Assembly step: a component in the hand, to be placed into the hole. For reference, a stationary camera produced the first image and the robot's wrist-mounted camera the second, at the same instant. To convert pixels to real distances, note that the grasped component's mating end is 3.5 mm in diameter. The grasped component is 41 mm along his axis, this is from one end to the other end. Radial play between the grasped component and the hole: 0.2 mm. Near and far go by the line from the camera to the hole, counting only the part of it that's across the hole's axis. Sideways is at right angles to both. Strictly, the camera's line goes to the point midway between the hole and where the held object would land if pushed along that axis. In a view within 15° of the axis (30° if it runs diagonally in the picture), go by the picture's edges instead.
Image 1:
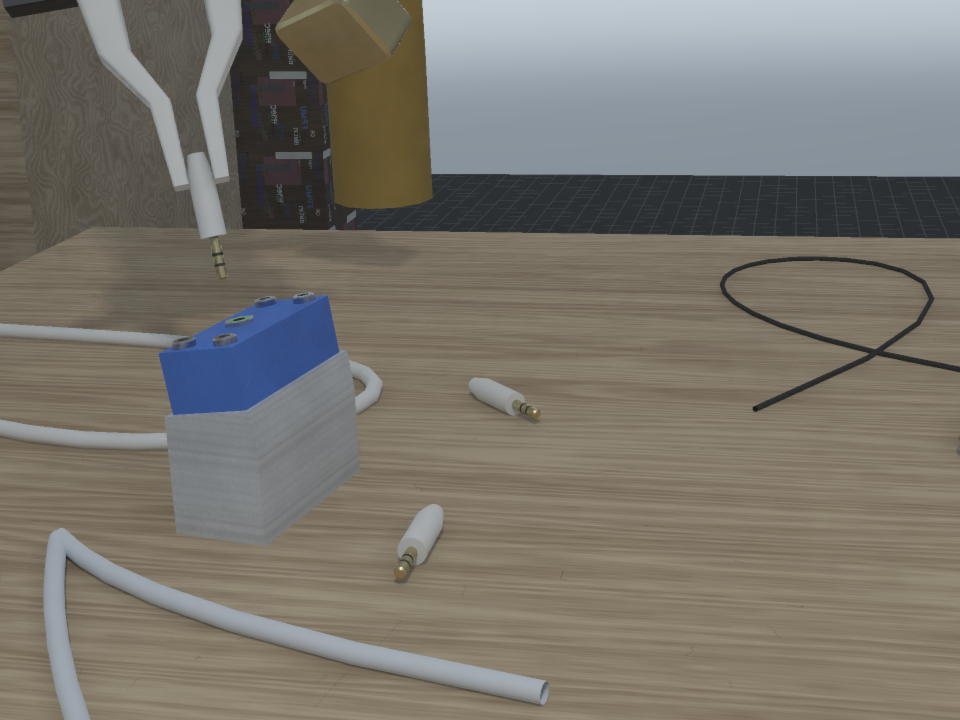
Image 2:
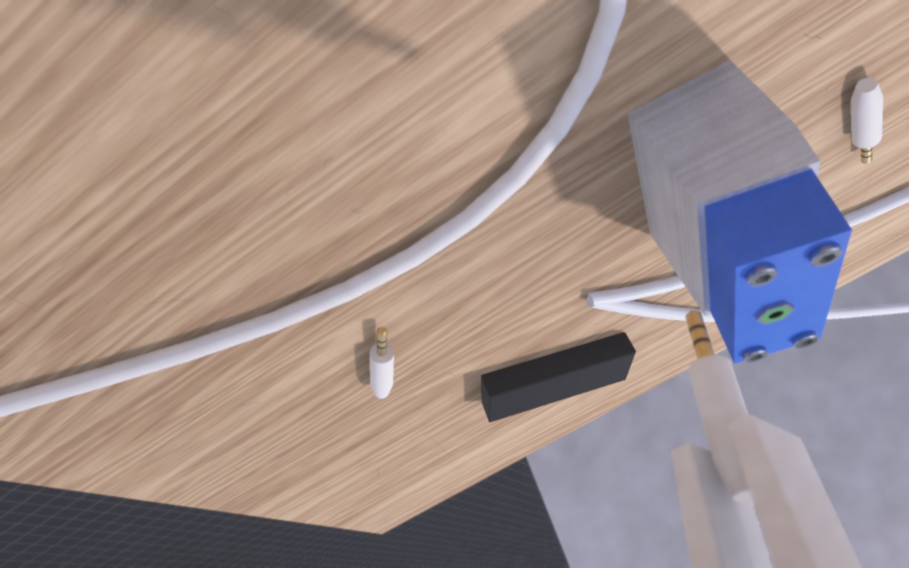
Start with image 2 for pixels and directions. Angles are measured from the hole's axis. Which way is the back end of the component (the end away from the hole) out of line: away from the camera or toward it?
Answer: Toward it

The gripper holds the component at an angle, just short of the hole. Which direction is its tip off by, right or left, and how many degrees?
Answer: Right, 4 degrees

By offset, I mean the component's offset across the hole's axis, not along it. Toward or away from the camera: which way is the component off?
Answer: Toward the camera

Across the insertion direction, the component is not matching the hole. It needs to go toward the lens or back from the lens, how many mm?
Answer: Back from the lens, 33.8 mm.

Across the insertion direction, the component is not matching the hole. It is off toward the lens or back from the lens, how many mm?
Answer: Toward the lens, 33.8 mm.

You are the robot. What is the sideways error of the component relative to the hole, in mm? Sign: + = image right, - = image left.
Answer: -16.6 mm
